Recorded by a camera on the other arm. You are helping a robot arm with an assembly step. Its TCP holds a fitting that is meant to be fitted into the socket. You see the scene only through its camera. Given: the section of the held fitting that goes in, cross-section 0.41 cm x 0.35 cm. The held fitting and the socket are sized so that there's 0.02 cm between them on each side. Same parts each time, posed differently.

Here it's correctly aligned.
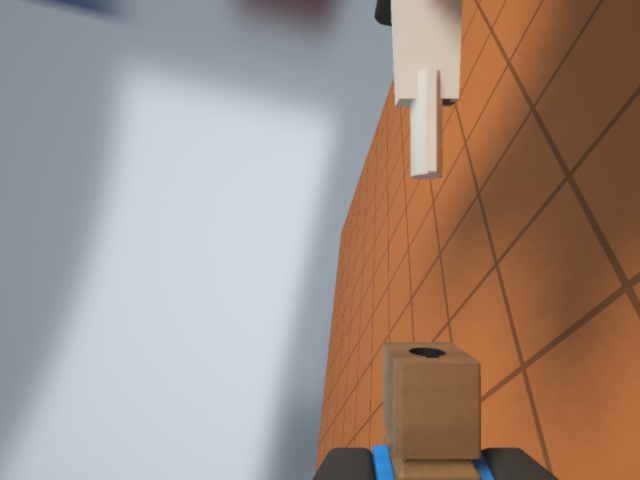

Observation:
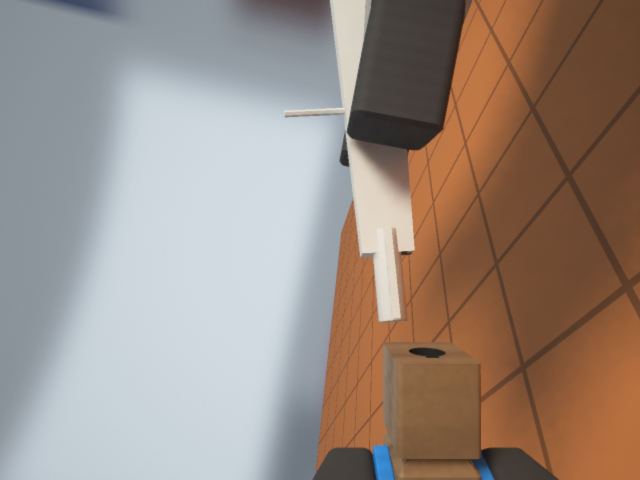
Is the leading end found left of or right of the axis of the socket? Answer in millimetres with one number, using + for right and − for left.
-4
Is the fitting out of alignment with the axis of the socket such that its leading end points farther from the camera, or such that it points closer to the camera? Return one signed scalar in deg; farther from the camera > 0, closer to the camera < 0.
-13
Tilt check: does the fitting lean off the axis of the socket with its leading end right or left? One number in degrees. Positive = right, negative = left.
6
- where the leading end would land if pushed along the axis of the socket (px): x=393, y=343
